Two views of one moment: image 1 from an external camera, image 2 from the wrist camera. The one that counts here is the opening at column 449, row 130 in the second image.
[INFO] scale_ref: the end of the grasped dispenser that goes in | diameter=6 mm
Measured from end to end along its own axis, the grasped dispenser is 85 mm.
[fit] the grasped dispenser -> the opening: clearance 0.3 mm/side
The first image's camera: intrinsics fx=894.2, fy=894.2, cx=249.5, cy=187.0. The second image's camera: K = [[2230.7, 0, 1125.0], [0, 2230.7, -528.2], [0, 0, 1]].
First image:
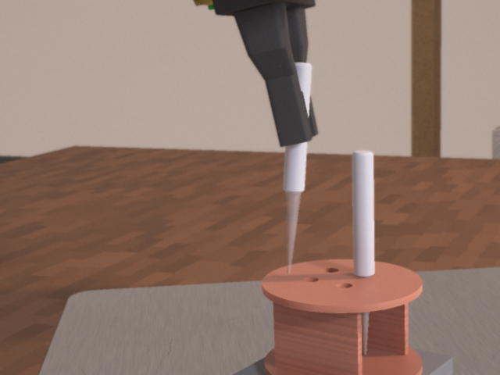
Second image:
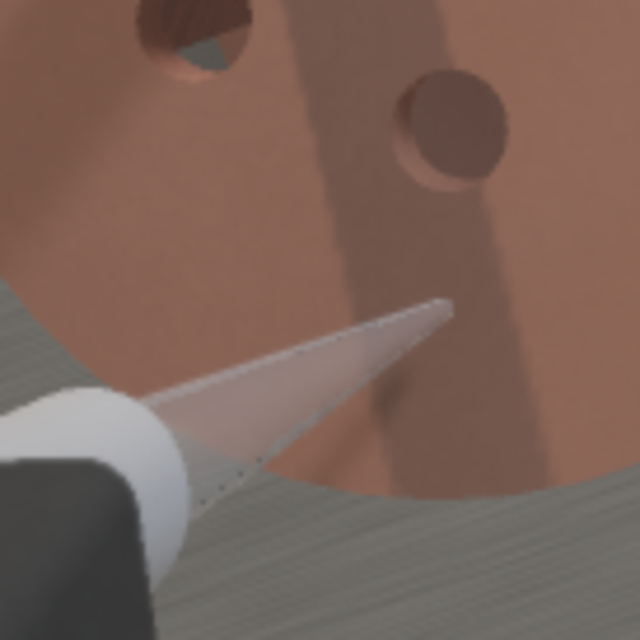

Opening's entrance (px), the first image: (310, 279)
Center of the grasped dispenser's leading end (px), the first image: (288, 273)
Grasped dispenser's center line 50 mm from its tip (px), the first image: (295, 152)
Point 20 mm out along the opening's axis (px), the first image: (309, 231)
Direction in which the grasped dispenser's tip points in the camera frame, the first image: [-0.05, 0.98, 0.18]
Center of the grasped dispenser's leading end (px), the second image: (442, 309)
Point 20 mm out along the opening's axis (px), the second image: (288, 224)
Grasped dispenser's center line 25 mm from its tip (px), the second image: (211, 434)
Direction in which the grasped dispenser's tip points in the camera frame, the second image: [0.09, 0.16, 0.98]
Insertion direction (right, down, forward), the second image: [0.07, 0.08, 0.99]
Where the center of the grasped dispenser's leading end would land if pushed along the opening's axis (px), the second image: (459, 296)
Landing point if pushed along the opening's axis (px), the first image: (288, 279)
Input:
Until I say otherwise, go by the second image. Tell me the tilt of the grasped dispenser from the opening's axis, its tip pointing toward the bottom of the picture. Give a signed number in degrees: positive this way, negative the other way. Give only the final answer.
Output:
5
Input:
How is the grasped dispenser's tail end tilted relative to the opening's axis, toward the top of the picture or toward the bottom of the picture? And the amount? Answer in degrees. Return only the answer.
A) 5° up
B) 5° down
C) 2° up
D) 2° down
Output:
A
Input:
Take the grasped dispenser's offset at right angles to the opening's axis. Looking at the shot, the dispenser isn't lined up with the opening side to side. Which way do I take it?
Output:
Left
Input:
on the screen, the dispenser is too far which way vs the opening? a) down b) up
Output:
a
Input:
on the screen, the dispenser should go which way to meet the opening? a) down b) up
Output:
b
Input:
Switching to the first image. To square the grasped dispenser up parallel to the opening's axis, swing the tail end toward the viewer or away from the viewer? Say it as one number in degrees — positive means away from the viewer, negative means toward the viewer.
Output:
0
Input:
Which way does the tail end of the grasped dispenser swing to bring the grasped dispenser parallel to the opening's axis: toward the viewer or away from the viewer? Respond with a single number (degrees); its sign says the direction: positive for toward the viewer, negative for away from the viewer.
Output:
0
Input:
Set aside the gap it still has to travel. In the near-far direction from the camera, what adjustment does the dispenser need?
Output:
Move it nearer the camera.
